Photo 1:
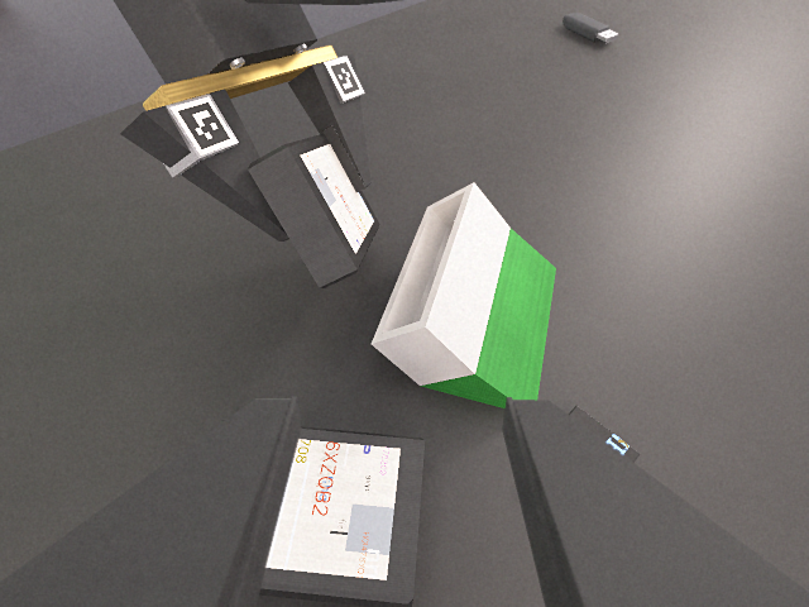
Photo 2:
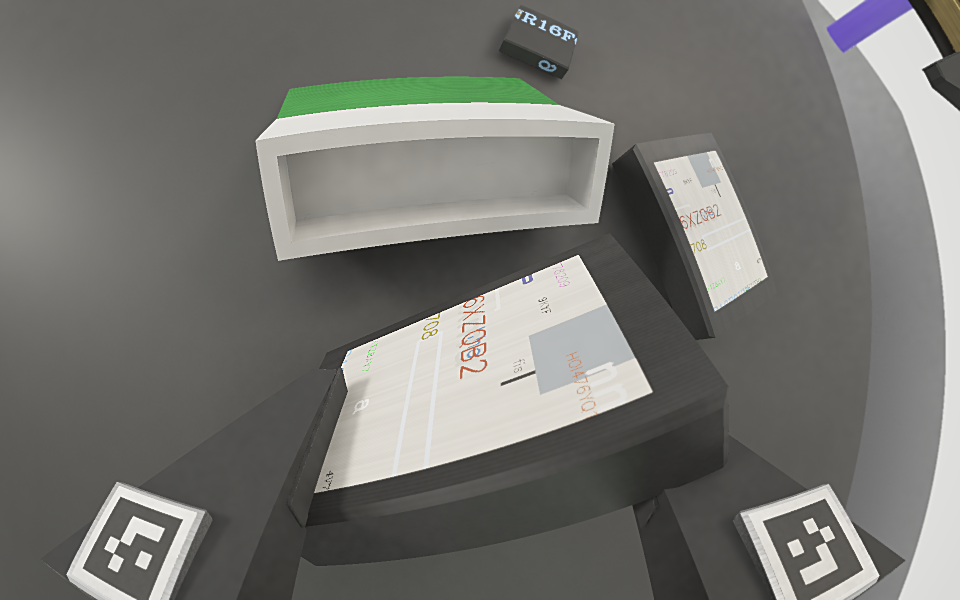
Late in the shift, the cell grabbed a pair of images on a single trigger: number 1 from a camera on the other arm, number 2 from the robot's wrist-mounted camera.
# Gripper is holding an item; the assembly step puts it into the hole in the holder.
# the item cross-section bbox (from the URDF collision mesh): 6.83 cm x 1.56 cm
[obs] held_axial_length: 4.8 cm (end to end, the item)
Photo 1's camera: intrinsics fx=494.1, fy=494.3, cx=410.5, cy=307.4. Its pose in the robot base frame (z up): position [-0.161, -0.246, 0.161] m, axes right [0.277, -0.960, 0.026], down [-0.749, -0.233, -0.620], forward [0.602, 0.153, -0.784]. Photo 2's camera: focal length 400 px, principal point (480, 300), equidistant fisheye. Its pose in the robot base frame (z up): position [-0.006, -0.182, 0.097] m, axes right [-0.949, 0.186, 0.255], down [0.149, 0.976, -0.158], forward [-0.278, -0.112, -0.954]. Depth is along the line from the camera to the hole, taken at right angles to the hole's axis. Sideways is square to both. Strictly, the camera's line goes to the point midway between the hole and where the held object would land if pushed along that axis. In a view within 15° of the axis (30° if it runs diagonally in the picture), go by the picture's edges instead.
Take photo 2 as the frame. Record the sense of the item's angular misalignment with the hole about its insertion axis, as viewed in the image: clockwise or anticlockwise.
anticlockwise
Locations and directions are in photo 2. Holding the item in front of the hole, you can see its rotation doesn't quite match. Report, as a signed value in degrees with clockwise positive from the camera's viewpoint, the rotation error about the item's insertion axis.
-26.5 degrees
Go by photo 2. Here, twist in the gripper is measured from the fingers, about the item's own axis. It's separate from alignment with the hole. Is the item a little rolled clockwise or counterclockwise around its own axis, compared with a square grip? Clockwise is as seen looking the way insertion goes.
Counterclockwise
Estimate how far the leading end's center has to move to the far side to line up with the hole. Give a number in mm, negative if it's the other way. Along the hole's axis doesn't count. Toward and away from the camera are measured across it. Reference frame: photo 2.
-24.0
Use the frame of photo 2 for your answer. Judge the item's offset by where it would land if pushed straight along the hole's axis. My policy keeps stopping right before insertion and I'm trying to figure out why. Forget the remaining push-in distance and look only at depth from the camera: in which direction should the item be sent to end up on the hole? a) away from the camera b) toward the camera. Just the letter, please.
b
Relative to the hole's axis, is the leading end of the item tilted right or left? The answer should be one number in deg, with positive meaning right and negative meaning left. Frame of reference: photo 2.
+12.9
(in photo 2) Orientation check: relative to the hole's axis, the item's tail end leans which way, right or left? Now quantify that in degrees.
Left, 12.9 degrees
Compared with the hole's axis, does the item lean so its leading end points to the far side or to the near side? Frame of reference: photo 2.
Far side
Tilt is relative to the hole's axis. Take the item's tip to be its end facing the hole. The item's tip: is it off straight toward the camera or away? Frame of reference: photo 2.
Away, by 13.6°.
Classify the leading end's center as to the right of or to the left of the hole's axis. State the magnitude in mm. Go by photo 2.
Left, 12.5 mm
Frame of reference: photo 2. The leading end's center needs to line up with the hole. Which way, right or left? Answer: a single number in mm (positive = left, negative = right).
-12.5
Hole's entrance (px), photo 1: (426, 256)
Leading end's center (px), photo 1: (355, 254)
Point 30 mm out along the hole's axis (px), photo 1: (375, 202)
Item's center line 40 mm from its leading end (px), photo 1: (305, 165)
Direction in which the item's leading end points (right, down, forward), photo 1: [0.45, 0.83, 0.32]
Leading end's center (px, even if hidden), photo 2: (470, 323)
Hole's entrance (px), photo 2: (452, 180)
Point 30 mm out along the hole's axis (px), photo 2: (503, 241)
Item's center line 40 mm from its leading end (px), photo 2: (469, 476)
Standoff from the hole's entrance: 15.2 mm
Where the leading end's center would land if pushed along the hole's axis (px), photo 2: (452, 286)
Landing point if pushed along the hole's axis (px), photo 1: (380, 277)
